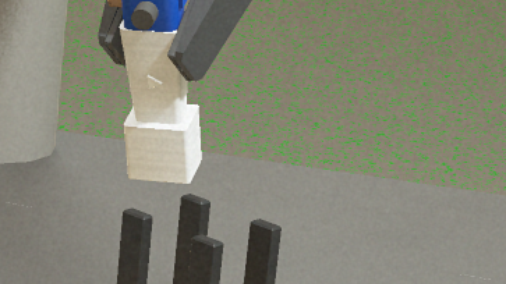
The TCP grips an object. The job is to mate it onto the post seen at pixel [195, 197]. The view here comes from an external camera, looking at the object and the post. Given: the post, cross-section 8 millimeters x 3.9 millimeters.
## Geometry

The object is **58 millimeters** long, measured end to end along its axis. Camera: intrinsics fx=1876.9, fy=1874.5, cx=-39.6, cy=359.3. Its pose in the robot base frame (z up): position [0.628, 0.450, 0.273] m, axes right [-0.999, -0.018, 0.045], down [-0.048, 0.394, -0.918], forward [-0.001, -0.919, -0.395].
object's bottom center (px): (165, 168)
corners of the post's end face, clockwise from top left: (183, 195), (190, 193), (209, 200), (201, 202)
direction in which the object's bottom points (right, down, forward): [0.13, 0.79, 0.60]
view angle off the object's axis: 57.8 deg
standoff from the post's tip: 6 mm
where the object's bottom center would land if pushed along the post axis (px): (163, 188)
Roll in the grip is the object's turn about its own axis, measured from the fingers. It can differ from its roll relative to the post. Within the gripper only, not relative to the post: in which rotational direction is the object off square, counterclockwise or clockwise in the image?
Counterclockwise
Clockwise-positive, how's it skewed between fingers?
-14.3°
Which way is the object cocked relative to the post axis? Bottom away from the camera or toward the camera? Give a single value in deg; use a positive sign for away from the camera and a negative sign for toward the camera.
15.5
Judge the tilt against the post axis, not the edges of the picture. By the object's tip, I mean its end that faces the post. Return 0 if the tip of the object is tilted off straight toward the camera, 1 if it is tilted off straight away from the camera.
1
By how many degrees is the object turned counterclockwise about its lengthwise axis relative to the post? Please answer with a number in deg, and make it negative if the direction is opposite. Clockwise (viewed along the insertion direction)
28.3
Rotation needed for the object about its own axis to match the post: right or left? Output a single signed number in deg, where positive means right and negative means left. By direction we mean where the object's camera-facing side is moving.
-28.3
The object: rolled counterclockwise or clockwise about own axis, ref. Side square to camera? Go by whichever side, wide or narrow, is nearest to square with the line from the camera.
clockwise
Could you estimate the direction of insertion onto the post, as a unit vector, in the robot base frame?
[0.00, 0.00, -1.00]
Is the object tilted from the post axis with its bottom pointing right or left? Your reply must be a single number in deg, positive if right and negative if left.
7.8
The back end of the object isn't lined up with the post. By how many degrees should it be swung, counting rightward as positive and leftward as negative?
+7.8°
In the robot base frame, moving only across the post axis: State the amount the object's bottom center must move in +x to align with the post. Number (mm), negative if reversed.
-8
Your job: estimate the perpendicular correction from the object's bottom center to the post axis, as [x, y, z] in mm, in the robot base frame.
[-8.4, 6.5, 0.0]
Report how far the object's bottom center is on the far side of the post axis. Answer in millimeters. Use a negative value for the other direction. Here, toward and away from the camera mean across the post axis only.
5
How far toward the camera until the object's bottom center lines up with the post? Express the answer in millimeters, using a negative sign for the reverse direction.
5
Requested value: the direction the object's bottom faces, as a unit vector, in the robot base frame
[-0.17, -0.25, -0.95]
